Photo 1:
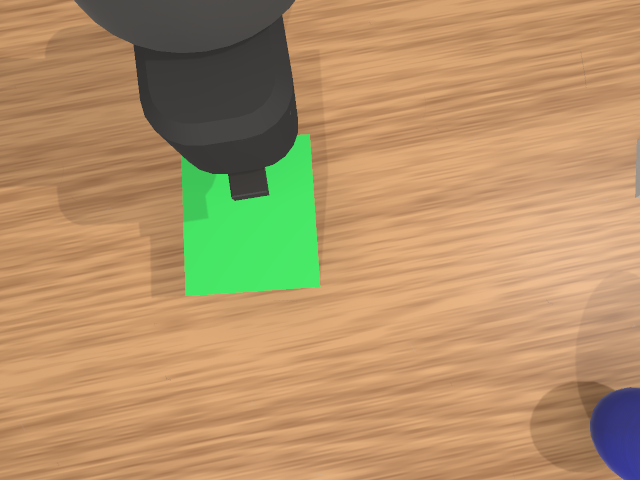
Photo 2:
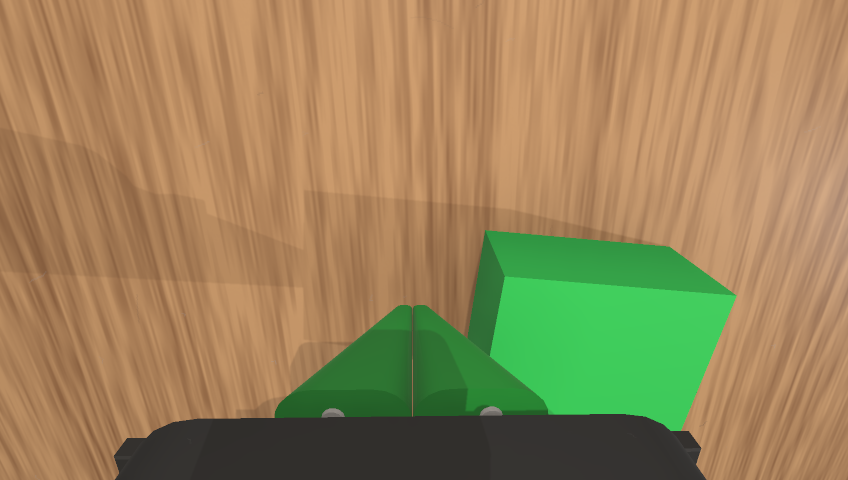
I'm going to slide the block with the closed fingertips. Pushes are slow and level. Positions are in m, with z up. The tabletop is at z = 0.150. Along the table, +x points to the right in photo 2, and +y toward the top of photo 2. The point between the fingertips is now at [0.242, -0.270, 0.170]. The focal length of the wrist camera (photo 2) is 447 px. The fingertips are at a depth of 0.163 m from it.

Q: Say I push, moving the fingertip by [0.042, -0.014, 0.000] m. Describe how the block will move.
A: It slides, and turns counterclockwise by about 10° (seen from above).
